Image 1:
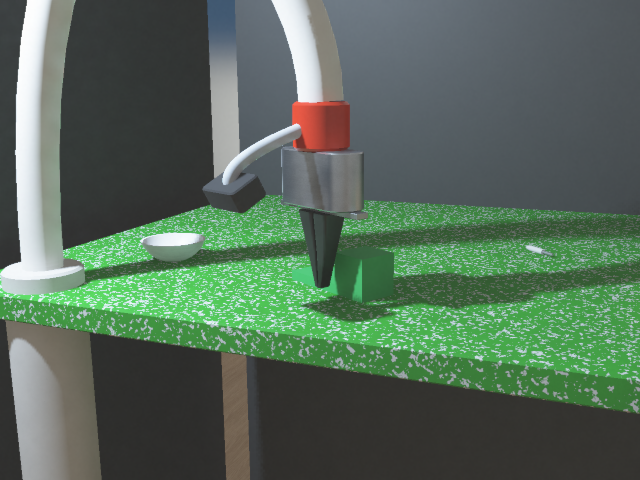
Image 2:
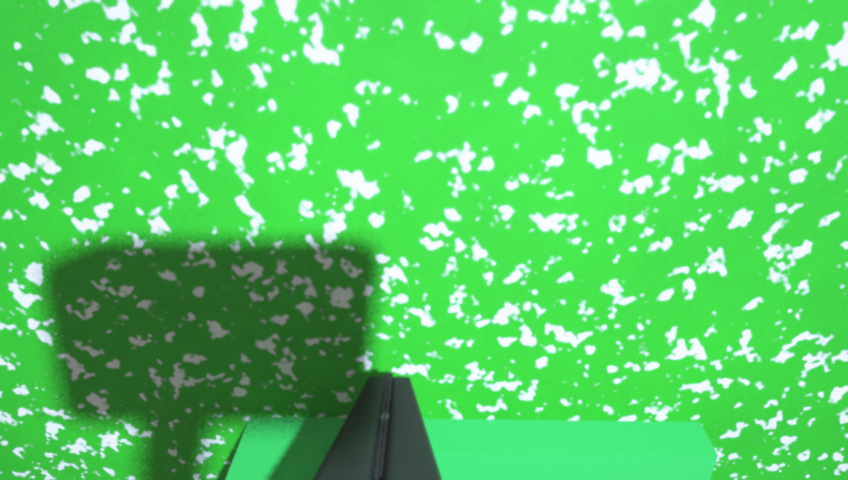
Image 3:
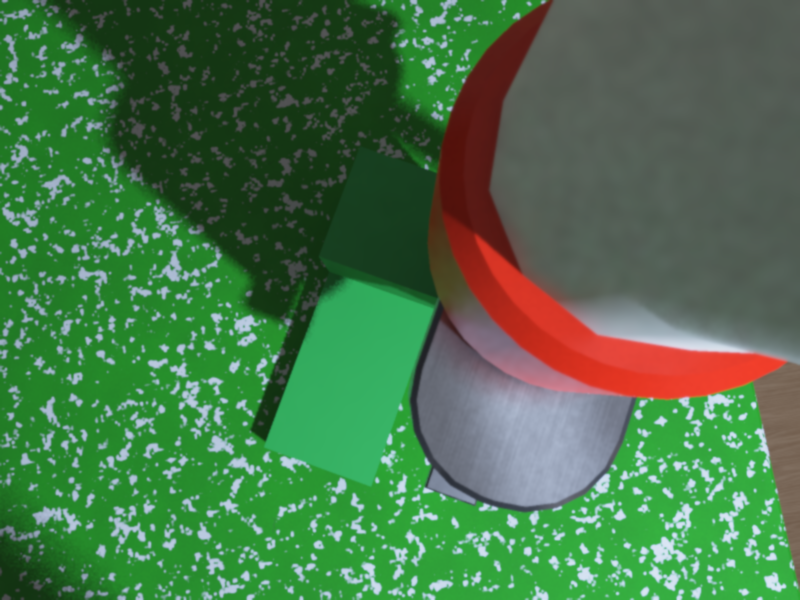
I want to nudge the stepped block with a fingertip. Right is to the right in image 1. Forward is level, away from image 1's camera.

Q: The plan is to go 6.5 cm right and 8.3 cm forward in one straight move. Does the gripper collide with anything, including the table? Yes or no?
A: Yes
